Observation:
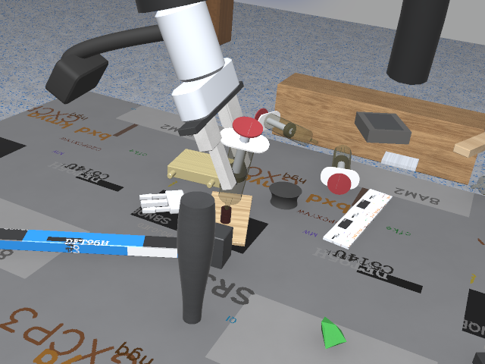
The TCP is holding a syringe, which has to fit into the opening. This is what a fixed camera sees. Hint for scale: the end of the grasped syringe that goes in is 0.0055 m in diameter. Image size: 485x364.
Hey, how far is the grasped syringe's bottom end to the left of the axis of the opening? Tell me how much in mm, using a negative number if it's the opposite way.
0

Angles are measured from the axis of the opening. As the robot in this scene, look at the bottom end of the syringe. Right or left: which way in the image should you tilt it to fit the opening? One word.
right

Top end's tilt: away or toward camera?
toward

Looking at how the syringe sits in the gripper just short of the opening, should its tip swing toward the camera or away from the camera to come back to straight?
Its tip should swing 16° toward the camera.

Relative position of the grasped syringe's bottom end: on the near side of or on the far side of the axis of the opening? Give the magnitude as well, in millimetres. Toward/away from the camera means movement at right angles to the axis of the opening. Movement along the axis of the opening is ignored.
2 mm to the near side

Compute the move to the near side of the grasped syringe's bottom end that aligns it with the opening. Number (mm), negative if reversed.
-2

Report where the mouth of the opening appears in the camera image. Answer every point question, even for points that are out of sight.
(226, 208)

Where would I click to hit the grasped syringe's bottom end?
(226, 208)

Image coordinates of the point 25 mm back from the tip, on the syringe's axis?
(231, 190)

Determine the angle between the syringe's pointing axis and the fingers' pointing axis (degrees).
34

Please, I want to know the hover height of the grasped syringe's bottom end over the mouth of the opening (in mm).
1

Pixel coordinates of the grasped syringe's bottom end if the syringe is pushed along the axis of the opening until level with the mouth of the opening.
(226, 208)

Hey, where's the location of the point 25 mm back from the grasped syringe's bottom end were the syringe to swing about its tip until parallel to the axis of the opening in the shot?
(228, 185)
